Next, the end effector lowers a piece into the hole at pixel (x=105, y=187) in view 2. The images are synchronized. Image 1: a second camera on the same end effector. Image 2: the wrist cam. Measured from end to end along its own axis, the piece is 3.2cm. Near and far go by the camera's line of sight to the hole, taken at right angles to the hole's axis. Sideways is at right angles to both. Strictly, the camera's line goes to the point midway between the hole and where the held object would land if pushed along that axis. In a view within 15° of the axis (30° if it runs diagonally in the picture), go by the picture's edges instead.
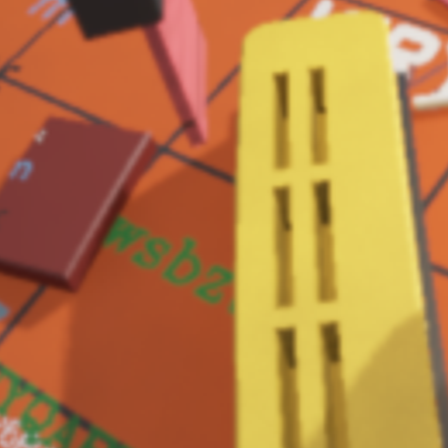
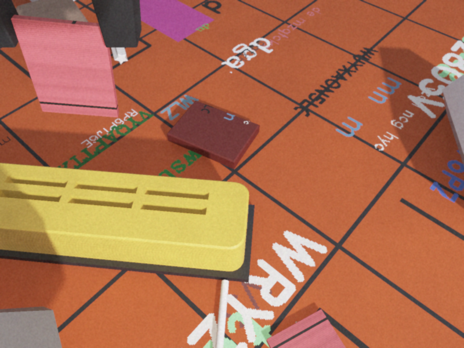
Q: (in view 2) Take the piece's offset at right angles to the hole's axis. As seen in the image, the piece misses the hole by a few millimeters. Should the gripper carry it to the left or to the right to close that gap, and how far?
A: To the left, 3.0 mm
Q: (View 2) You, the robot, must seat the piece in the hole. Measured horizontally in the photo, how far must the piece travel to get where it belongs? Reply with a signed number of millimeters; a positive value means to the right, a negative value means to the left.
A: -3.0 mm
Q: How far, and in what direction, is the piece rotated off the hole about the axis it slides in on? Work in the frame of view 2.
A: 5.7 degrees counterclockwise
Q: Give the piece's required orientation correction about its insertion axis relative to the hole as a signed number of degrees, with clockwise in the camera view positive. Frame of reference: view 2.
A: 5.7°
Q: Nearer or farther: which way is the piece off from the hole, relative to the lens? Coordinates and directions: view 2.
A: Farther
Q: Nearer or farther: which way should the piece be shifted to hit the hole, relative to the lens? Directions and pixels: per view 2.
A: Nearer
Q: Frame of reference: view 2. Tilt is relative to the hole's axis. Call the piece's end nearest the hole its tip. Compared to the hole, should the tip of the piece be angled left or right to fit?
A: Right.
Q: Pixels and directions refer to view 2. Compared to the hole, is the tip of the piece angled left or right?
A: Left.
